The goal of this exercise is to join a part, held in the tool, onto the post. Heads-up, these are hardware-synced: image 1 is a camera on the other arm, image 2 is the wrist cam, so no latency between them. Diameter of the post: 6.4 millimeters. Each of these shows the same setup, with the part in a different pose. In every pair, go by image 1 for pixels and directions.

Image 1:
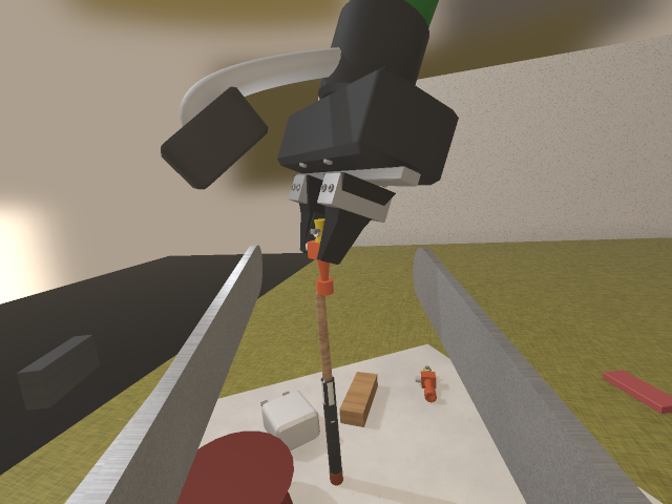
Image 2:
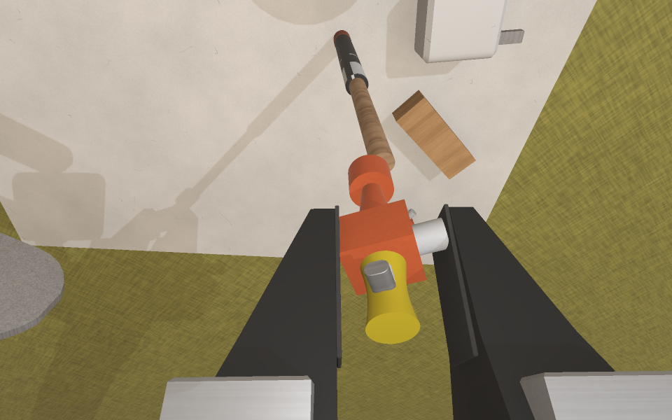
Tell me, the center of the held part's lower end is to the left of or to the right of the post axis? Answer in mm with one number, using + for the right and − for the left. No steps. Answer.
4
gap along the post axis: 0 mm

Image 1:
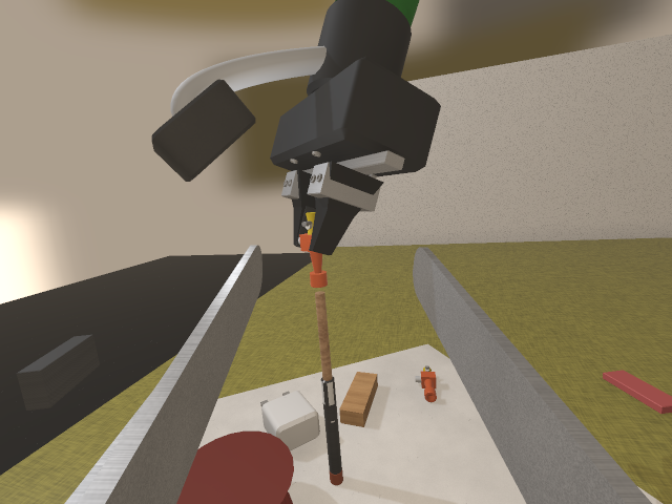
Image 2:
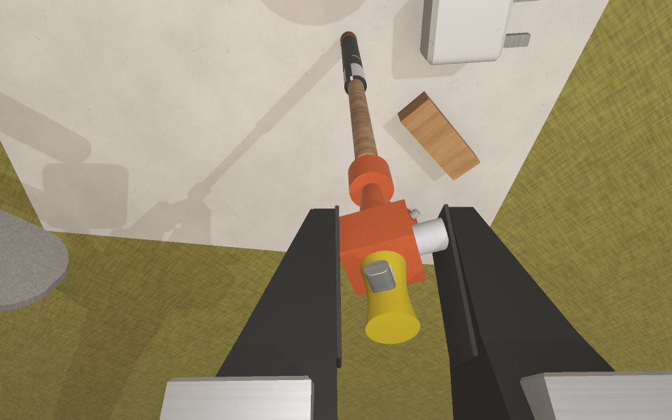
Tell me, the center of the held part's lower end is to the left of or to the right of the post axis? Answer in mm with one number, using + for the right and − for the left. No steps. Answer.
0
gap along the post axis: 5 mm
